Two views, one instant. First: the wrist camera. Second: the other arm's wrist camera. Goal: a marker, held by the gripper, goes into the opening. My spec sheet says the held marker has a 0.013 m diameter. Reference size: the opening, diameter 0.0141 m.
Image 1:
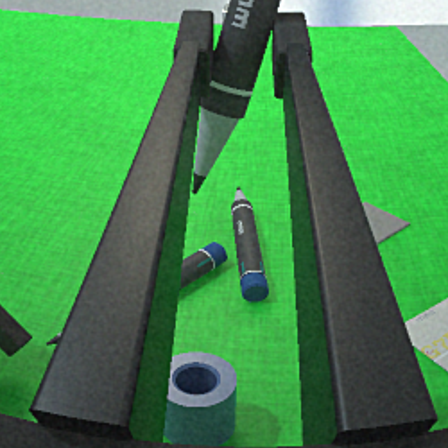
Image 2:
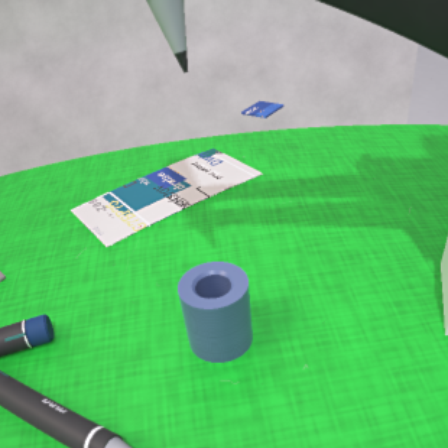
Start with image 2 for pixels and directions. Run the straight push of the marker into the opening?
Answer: No. Swing the marker's back end 10 deg right and 16 deg to the near side, pivoting on its bottom. Shift the marker 0.9 mm right and 0.5 mm to the near side. Then push it straight in.
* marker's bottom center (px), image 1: [194, 193]
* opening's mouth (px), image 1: [196, 378]
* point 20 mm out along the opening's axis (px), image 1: [195, 343]
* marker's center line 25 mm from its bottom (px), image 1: [220, 112]
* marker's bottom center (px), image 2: [186, 72]
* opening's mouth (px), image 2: [212, 284]
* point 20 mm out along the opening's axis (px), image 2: [207, 241]
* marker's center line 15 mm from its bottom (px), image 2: [172, 25]
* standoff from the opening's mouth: 81.8 mm
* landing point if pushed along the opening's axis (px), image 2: [210, 283]
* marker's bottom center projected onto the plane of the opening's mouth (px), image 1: [198, 376]
